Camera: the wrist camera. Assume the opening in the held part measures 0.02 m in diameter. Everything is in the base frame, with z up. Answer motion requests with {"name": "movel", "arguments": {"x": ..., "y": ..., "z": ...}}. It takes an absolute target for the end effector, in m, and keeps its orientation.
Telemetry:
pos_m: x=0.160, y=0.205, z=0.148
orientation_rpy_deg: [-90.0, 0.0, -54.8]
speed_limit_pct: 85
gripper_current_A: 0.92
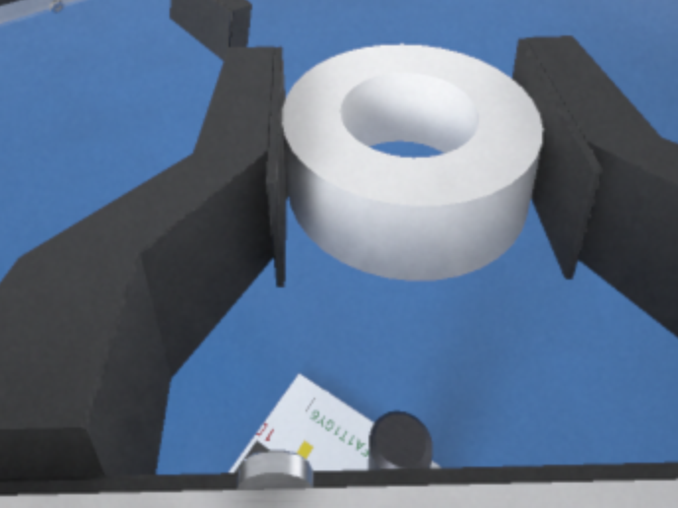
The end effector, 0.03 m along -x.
{"name": "movel", "arguments": {"x": 0.130, "y": 0.205, "z": 0.148}}
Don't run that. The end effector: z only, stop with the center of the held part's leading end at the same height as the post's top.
{"name": "movel", "arguments": {"x": 0.160, "y": 0.205, "z": 0.068}}
